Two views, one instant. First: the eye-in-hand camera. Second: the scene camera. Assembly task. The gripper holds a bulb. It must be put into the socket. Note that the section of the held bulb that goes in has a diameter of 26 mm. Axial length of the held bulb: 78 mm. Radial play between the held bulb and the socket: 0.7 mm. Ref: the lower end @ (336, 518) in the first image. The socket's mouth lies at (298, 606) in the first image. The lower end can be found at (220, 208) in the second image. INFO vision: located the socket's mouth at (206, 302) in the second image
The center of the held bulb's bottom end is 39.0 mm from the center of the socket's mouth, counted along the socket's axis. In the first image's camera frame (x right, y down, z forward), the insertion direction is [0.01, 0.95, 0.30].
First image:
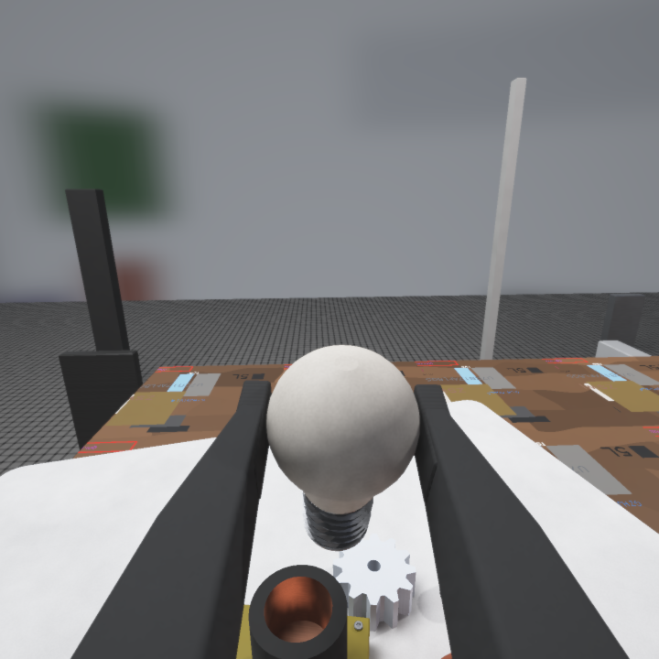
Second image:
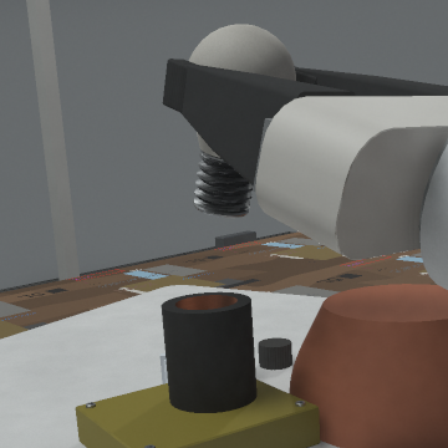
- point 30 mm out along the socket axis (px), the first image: (295, 548)
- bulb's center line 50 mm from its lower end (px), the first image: (341, 431)
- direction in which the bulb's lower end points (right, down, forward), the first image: [-0.03, 0.82, 0.57]
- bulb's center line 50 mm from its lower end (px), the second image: (238, 95)
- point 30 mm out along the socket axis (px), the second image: (201, 234)
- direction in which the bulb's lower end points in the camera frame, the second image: [-0.14, 0.89, 0.43]
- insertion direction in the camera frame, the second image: [0.07, 0.97, 0.22]
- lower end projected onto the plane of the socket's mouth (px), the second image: (226, 294)
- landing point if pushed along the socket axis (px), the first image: (336, 595)
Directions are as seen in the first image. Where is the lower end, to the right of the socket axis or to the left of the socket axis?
right
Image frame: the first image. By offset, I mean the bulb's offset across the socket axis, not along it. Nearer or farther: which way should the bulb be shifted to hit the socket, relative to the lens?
Nearer
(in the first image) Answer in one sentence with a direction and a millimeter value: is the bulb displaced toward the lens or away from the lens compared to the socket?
It is displaced 4 mm away from the lens.
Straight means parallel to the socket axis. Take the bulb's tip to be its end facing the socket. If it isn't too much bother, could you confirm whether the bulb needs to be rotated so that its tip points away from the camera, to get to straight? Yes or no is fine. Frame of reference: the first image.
No
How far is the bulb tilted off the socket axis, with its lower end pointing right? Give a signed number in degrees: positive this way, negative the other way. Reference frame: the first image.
-1.1
